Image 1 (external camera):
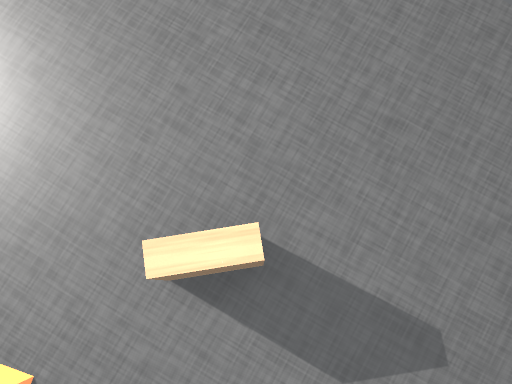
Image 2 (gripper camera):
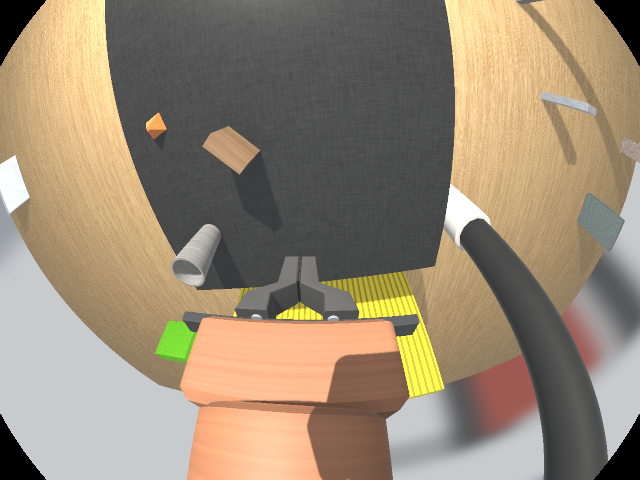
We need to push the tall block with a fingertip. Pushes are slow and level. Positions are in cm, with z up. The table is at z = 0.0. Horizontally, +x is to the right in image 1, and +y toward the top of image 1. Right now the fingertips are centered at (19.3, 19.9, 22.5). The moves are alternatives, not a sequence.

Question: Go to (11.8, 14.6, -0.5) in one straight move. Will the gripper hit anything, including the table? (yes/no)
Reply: yes

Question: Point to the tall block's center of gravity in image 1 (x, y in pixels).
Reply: (209, 254)

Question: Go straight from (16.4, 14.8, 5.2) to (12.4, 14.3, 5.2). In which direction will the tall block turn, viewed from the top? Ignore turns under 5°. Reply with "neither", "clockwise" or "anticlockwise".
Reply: neither

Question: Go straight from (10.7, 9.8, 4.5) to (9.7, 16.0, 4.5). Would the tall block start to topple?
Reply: Yes

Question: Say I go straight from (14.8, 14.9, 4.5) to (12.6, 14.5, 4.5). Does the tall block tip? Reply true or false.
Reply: false

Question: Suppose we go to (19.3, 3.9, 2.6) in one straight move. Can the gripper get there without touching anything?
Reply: No.
